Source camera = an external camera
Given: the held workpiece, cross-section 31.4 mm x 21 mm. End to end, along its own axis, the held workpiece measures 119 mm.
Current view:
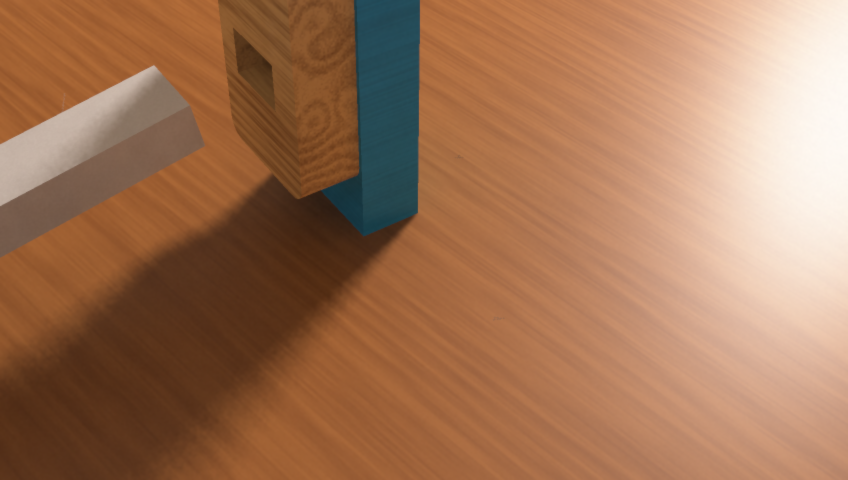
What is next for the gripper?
Tilt the held workpiece's tail end 8 deg up in the image and 6 deg towards the camera, pivoting on its tip. Shift the held workpiece 4 mm up in the image and 4 mm towards the camera. Then guide it straight in.
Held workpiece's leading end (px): x=179, y=105
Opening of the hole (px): x=254, y=69
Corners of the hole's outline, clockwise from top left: x=232, y=26, x=271, y=65, x=275, y=111, x=237, y=72
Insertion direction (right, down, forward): [0.83, -0.37, 0.42]
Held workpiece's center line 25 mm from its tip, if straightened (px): x=118, y=126
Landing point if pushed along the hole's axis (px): x=254, y=79
